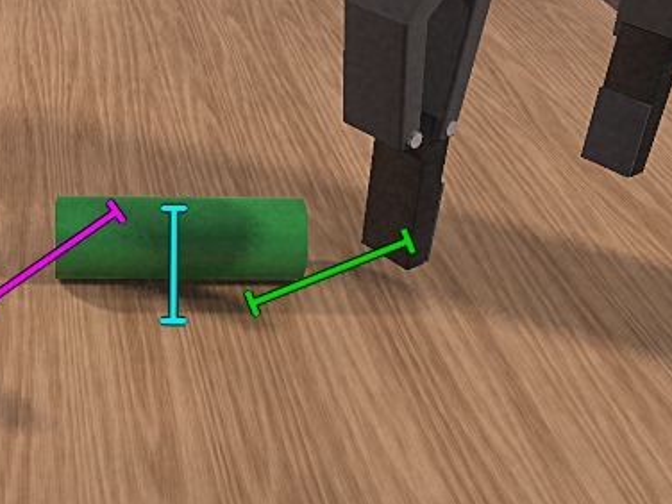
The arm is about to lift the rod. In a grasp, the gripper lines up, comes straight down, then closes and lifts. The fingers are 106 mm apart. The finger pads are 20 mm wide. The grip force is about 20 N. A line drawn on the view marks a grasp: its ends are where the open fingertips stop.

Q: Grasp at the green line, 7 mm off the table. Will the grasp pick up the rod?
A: No.
